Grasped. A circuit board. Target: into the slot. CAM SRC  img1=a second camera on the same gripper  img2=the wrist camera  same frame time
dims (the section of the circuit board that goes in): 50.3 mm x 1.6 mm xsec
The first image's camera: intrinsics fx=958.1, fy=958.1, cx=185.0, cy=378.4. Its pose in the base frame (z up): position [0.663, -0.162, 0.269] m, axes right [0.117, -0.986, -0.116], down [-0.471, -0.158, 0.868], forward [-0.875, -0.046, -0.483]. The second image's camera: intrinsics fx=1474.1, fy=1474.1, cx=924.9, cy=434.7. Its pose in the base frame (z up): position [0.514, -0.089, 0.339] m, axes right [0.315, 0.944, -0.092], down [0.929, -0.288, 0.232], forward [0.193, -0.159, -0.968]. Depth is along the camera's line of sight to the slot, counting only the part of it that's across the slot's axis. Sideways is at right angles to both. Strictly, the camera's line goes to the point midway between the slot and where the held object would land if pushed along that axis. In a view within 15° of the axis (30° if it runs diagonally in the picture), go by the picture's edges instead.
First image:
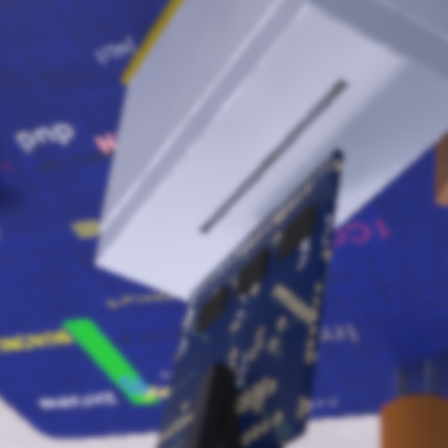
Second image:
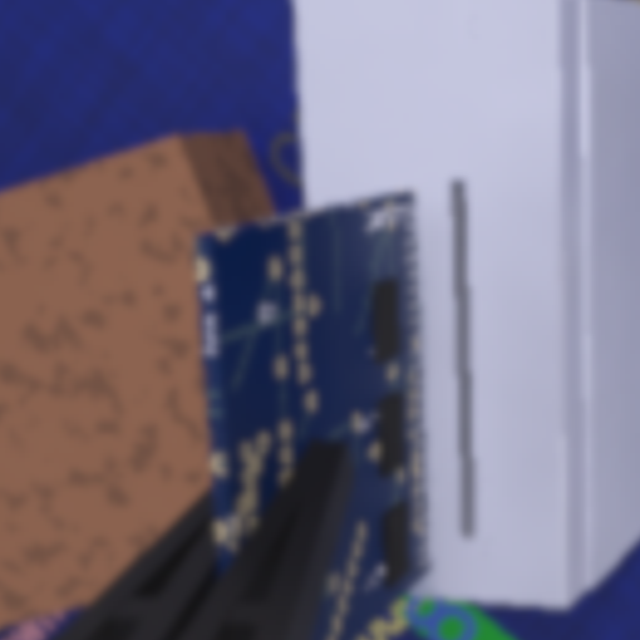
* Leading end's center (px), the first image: (259,228)
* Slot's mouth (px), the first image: (265,165)
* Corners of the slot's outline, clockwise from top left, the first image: (339,78), (350,84), (206,234), (197,230)
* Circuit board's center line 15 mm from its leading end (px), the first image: (246,293)
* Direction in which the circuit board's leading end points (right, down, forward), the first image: [0.18, -0.84, 0.51]
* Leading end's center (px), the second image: (417,385)
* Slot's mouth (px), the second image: (463,365)
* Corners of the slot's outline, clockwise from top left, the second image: (450,180), (465,181), (476,539), (461,538)
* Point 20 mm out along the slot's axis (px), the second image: (400,394)
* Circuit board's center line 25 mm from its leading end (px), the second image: (339,431)
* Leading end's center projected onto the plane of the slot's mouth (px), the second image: (463,363)
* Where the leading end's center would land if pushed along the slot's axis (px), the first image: (265,166)
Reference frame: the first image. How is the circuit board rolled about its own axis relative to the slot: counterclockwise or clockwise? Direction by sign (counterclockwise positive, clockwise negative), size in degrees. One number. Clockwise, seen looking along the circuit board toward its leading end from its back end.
0
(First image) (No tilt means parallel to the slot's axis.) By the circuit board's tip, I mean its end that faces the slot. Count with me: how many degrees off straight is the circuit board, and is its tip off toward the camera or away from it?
2 degrees, away from the camera.
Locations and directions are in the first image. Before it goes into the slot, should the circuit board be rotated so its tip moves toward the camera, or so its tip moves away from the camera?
It should be rotated so its tip moves toward the camera.
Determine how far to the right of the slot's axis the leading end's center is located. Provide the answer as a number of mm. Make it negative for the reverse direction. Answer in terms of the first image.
0.0
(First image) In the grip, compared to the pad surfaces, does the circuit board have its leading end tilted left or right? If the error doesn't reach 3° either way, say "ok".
ok
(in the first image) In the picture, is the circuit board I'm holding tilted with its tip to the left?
No
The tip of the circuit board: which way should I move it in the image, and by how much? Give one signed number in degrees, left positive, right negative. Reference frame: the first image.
4°
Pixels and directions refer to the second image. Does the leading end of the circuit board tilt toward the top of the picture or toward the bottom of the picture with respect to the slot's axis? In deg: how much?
2° up
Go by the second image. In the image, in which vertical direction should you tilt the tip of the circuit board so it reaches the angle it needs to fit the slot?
Down
